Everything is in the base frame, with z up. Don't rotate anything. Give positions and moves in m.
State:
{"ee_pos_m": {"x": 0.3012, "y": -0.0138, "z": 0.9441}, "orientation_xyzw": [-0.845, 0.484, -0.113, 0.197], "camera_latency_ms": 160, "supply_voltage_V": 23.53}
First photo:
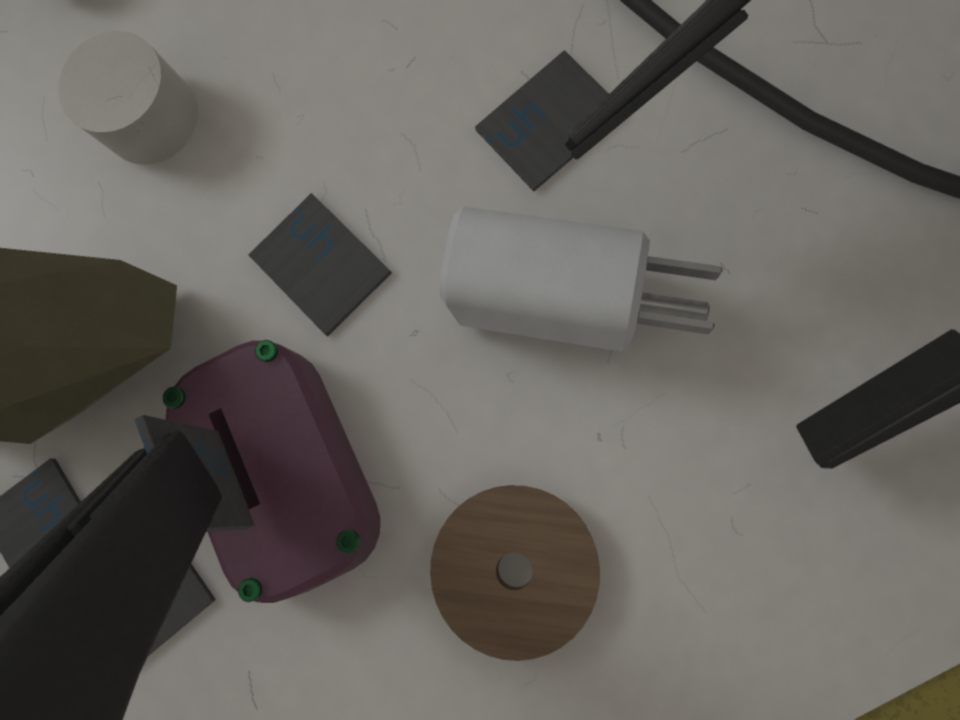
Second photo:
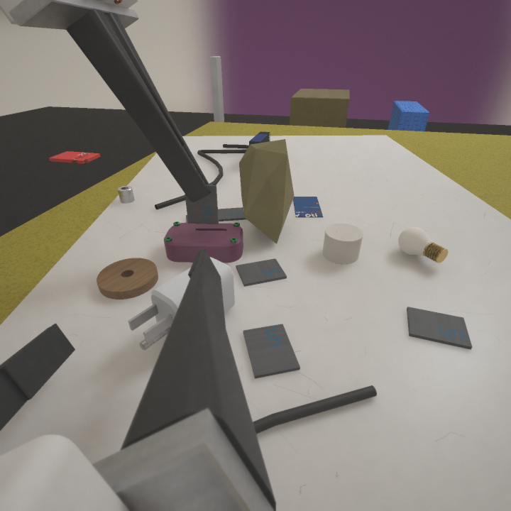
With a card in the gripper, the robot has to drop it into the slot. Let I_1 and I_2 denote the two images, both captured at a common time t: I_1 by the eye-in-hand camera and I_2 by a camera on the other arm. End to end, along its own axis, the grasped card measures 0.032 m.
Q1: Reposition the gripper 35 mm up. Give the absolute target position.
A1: {"x": 0.3012, "y": -0.0138, "z": 0.9791}
